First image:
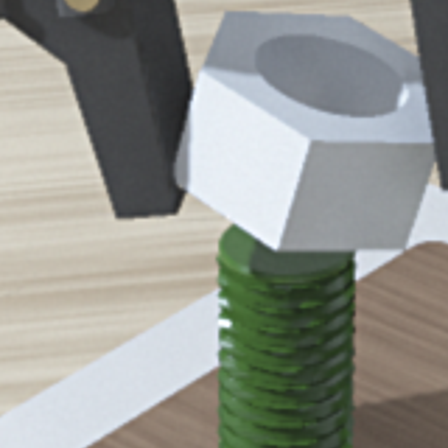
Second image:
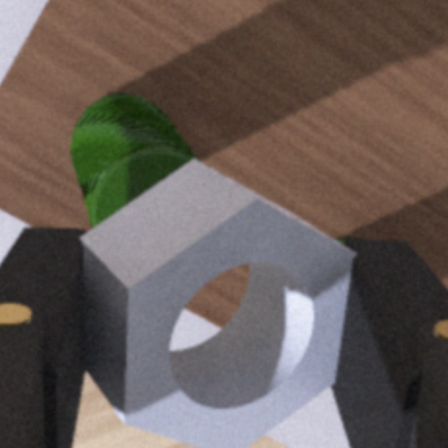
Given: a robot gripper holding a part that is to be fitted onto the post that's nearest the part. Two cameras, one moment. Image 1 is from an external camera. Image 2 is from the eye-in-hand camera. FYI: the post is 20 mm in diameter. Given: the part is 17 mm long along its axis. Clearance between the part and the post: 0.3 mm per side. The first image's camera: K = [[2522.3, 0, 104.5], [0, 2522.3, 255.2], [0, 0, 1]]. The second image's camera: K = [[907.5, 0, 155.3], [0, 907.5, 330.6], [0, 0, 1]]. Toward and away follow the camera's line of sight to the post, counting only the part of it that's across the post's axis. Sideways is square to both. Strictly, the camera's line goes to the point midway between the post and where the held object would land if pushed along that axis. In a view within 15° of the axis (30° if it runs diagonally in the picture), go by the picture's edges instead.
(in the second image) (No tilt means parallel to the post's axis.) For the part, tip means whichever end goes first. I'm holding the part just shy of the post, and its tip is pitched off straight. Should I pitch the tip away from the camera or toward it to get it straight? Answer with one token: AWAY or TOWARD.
AWAY

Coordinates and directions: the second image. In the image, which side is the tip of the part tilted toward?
Left

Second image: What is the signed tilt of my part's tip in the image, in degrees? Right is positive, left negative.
-13°

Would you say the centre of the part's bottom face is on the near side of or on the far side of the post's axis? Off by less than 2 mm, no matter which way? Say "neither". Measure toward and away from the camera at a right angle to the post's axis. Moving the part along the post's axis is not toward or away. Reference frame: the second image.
far side

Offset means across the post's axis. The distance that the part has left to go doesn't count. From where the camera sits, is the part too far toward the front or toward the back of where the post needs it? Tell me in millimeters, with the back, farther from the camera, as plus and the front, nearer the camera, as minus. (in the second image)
+6.7 mm
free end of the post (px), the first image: (286, 241)
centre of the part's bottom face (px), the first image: (297, 183)
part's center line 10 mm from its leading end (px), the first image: (316, 120)
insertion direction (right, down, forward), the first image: [0.03, 0.86, 0.50]
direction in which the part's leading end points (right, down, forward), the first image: [-0.21, 0.82, 0.54]
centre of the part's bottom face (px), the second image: (185, 285)
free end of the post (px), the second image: (155, 212)
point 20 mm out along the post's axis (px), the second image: (181, 264)
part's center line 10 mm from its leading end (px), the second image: (218, 314)
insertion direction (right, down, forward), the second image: [-0.17, -0.45, 0.87]
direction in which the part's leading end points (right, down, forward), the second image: [-0.41, -0.43, 0.80]
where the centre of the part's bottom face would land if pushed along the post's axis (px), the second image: (169, 251)
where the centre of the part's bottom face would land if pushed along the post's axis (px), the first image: (297, 265)

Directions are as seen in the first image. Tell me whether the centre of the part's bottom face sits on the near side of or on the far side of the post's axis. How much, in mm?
6.6 mm to the near side

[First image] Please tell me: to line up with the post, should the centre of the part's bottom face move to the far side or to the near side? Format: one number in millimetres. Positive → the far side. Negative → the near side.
6.6
